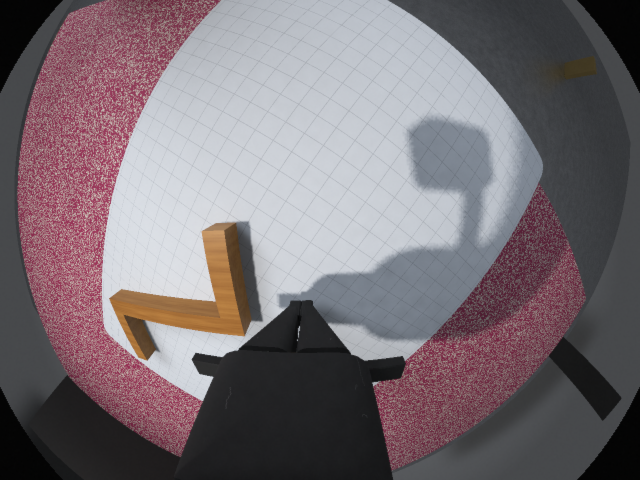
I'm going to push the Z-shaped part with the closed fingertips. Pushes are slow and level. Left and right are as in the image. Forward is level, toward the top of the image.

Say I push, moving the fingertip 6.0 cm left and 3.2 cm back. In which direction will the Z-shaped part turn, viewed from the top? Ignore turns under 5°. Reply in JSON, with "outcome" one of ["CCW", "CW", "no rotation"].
{"outcome": "CW"}

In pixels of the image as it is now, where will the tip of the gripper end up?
(227, 335)

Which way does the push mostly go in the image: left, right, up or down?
left

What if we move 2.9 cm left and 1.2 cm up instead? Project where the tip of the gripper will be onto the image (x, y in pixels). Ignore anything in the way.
(255, 314)
